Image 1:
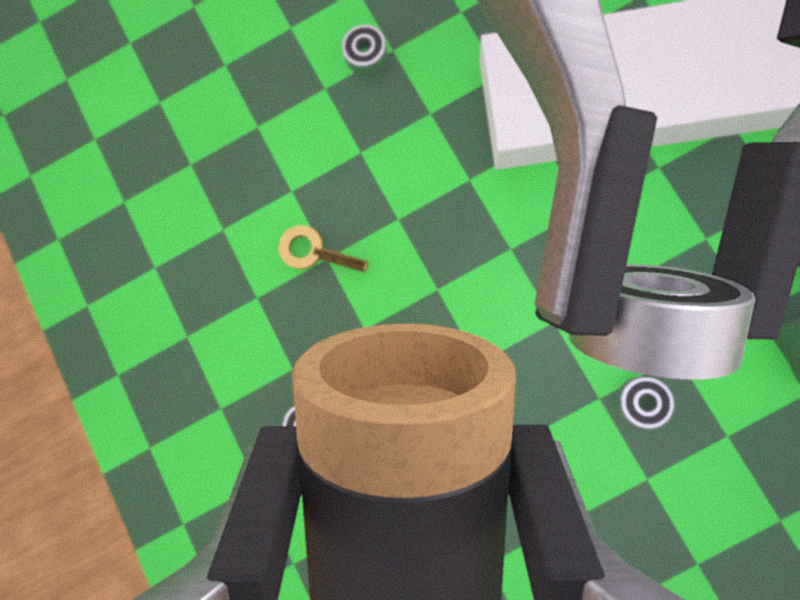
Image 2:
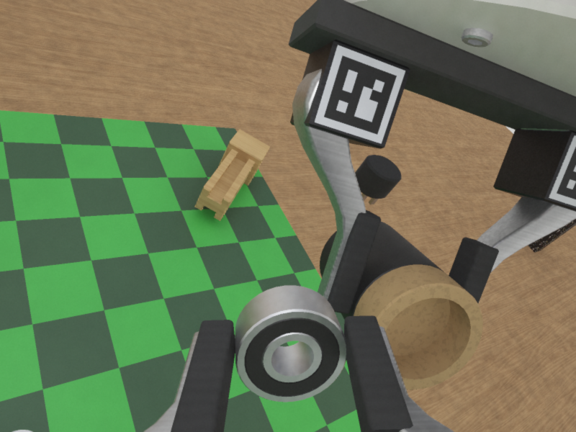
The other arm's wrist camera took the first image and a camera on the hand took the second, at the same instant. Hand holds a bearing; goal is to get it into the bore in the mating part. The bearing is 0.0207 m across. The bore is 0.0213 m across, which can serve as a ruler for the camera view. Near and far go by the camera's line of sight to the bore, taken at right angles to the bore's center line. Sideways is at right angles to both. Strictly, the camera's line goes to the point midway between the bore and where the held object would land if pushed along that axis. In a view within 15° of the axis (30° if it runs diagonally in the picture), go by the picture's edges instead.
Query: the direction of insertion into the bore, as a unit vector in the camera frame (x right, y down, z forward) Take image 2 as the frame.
[-0.18, -0.33, 0.93]
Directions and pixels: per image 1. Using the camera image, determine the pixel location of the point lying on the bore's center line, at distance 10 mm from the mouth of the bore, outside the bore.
(403, 287)
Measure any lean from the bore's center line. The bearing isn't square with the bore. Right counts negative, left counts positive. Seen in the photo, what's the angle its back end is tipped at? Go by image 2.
3°
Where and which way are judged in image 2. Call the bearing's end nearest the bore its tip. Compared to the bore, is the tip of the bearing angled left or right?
Right.
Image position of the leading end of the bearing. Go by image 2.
(286, 330)
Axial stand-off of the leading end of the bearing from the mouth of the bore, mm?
0.7 mm
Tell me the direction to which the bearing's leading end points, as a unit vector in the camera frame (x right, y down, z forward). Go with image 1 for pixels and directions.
[-0.02, 0.96, 0.29]
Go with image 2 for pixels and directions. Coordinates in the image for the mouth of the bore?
(426, 340)
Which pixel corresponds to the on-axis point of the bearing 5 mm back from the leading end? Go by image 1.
(656, 309)
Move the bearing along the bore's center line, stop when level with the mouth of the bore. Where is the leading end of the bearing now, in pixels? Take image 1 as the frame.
(649, 350)
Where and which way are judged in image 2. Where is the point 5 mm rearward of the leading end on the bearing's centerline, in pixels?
(290, 346)
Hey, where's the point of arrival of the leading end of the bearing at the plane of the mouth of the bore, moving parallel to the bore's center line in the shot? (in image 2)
(285, 328)
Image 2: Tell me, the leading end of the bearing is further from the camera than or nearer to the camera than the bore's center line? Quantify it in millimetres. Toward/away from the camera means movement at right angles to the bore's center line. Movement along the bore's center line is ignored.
21.0 mm nearer
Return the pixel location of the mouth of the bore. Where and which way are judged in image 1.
(403, 362)
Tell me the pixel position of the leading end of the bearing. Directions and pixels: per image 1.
(650, 345)
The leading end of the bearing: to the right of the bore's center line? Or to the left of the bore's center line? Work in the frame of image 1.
Right
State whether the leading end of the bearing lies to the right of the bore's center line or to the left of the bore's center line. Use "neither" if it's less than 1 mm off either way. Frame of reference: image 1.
Right
